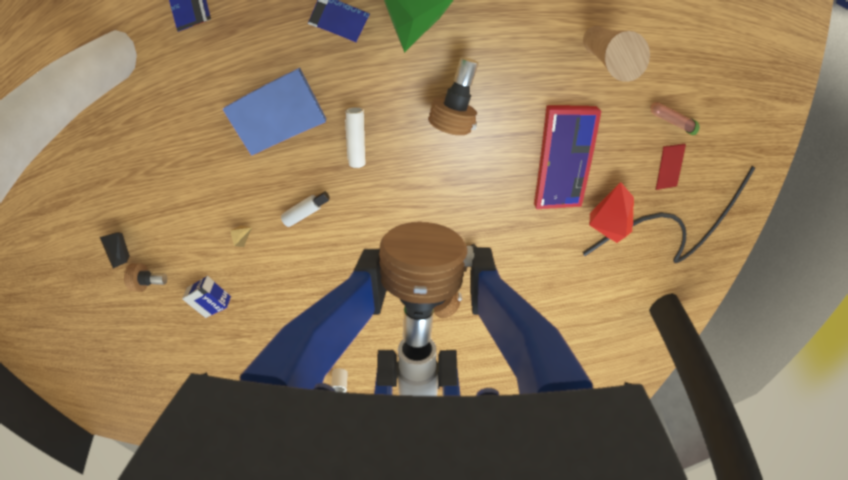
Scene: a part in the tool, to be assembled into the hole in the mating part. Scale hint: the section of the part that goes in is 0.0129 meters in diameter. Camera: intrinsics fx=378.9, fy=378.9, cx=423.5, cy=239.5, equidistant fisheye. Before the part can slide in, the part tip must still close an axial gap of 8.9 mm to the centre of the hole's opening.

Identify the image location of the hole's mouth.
[417, 348]

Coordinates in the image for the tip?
[416, 336]

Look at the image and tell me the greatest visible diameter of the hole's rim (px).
29

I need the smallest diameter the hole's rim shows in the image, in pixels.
23

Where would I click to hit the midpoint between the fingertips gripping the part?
[427, 270]

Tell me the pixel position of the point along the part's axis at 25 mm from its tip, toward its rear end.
[420, 295]

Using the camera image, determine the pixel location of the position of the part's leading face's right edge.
[430, 337]

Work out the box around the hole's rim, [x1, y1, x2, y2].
[402, 337, 431, 360]

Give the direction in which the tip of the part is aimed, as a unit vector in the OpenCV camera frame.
[-0.06, 0.84, 0.54]

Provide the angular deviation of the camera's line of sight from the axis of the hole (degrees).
36

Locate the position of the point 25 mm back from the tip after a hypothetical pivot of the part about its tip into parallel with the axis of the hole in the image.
[416, 299]

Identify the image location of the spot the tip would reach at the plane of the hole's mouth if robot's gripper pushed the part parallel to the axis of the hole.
[417, 348]

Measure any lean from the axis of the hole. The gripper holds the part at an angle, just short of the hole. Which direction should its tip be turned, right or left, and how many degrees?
Right, 4 degrees

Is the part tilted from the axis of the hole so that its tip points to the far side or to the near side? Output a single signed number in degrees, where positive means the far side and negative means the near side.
-5

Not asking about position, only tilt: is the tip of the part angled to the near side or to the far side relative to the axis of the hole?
near side

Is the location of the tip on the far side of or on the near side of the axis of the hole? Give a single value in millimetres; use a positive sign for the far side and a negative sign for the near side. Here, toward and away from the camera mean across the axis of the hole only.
0
